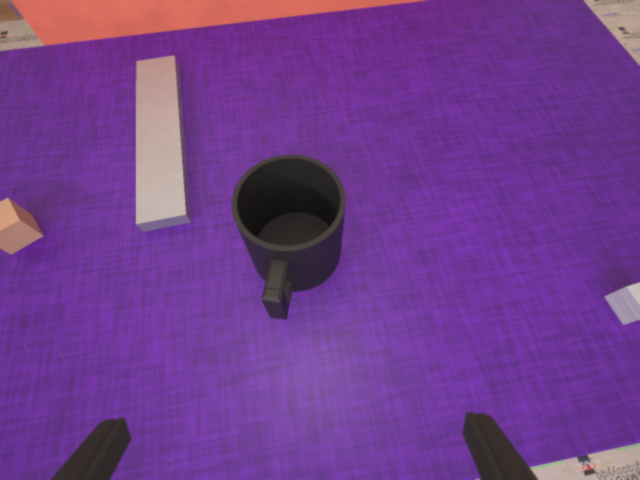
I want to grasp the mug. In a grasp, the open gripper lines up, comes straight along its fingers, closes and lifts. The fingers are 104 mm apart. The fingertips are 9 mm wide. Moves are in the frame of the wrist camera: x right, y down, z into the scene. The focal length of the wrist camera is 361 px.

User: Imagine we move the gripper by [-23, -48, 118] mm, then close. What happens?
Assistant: It's held firmly, and lifts cleanly.

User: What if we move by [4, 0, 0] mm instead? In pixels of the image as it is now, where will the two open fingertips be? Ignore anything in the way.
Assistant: [143, 427] and [477, 422]

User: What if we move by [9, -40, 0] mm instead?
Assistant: [158, 297] and [492, 292]
